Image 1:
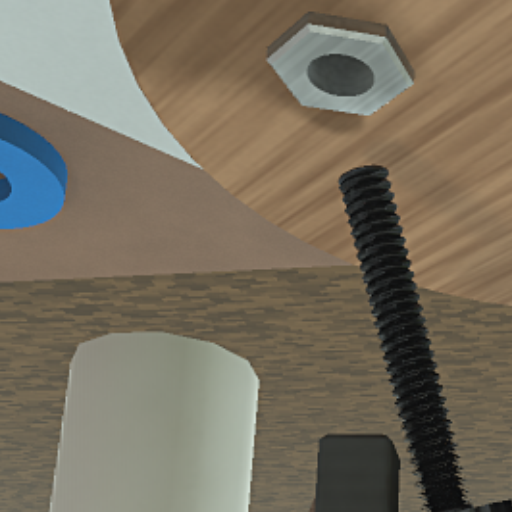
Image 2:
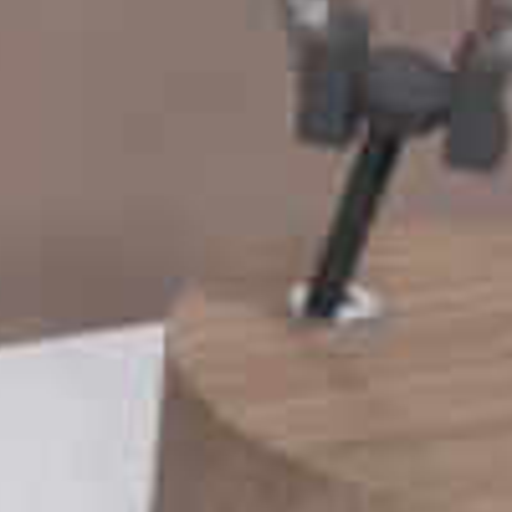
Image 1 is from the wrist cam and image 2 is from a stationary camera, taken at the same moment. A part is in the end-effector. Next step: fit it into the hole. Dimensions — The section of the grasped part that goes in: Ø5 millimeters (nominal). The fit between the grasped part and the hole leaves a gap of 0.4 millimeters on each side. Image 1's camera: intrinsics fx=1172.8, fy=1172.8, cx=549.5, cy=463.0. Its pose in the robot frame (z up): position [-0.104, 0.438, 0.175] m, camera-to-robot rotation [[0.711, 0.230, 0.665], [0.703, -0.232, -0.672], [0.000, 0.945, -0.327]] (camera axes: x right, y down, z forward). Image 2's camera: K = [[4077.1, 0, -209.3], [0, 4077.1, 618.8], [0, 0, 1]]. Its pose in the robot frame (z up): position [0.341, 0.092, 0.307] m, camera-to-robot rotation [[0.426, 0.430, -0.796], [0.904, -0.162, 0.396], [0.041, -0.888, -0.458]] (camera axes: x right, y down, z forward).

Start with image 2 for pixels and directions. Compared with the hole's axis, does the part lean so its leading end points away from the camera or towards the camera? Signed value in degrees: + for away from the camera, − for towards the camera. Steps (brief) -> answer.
If it were straight, the part would be seen about 68° from end-on
It's seen about 50° from end-on
Its rear end leans 68 - 50 = 18° towards the camera, so its leading end points away from the camera
=> +18
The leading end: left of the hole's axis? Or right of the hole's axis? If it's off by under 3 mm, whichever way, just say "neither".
neither
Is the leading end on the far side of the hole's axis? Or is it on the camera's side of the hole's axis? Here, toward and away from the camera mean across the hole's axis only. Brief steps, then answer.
Image 2: leading end at (319, 309), hole at (334, 298)
Image 1: leading end at (362, 174), hole at (340, 75)
Let g be the gap along the axis, d the offset away from image 2's camera, and s the offset to the right in image 2
s ≈ -1.7 mm
In image 2 it looks -1.5 mm out along the axis: 0.93 g + 0.38 d = -1.5
In image 1 it looks 8.6 mm out along the axis: 0.8 g - 0.55 d - 0.23 s = 8.6
Solving: g = 2.8 mm, d = -10.8 mm
=> camera's side
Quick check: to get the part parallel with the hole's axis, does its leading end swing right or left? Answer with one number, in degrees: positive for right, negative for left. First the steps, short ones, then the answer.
Leading end at (319, 309)
30 mm back along its center line: (389, 125)
If it were straight, that would be at (344, 79)
The difference has a component of 49.8 px right
At about 8.44 px/mm, that's 49.8 / 8.44 = 5.9 mm
Its rear end leans asin(5.9 / 30) = 11° that way, so its leading end points left
=> +11
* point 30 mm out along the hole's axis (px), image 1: (318, 396)
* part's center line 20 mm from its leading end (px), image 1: (414, 377)
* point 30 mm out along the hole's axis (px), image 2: (359, 73)
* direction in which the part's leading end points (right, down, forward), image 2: [-0.18, 0.67, 0.72]
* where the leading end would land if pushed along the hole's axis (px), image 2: (317, 330)
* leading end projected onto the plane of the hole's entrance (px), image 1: (364, 148)
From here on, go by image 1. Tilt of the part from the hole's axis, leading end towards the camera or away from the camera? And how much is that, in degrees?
13 deg towards
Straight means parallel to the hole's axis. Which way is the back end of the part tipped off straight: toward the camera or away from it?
The back end is tipped away from the camera.
